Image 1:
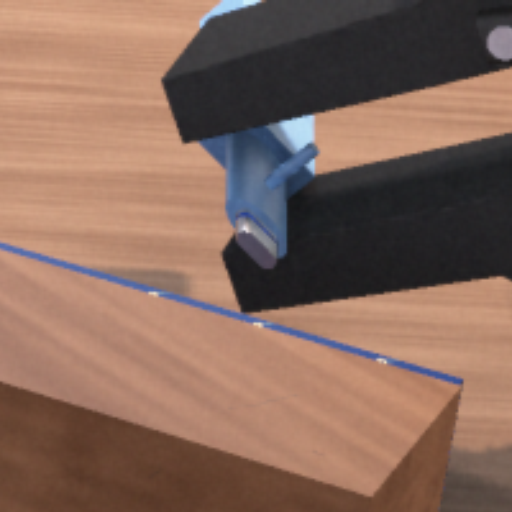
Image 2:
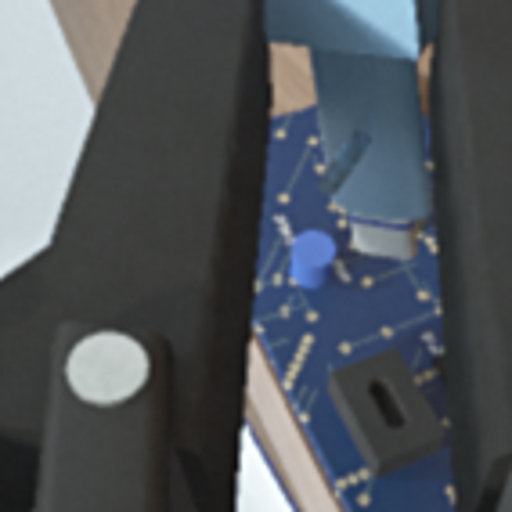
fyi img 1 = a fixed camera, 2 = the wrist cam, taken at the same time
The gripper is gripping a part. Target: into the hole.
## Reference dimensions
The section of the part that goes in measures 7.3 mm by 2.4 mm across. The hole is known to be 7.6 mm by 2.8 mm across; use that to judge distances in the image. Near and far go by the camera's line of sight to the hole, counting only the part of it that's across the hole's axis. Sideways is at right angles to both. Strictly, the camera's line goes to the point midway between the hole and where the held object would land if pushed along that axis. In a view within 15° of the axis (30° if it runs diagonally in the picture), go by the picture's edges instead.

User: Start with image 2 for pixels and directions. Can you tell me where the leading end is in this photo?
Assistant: [386, 249]
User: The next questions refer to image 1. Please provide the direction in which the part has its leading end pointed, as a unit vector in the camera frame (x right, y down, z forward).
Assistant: [-0.09, 0.58, -0.81]
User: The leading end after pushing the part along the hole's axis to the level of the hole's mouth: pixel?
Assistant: [170, 337]
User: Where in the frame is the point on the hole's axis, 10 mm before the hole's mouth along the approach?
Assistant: [256, 316]
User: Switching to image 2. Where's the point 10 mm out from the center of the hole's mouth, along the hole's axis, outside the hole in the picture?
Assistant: [395, 374]
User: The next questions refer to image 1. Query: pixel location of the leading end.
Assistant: [256, 250]
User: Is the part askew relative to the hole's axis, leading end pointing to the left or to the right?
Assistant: Right
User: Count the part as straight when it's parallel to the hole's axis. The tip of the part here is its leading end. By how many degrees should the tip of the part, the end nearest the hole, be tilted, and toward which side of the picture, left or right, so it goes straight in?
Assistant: 20° to the left
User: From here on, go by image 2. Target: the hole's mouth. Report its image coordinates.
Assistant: [387, 403]
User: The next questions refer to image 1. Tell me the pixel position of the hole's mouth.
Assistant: [226, 348]
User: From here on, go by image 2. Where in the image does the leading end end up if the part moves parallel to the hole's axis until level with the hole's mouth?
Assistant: [366, 353]
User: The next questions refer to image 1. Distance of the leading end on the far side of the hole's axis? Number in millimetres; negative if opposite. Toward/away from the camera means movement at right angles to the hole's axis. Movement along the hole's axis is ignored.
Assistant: 4.8
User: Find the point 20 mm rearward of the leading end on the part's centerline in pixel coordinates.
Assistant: [256, 182]
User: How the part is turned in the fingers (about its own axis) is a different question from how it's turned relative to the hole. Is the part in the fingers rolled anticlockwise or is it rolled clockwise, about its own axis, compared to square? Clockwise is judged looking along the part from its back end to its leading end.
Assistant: Clockwise
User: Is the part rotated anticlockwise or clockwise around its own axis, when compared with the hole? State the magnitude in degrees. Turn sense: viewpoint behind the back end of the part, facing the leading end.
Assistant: 42° anticlockwise
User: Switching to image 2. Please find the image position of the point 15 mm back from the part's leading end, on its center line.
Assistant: [372, 136]
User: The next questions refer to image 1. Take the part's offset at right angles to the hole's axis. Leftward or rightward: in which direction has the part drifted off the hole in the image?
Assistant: Leftward
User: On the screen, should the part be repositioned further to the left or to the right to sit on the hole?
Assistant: It should be repositioned further to the right.
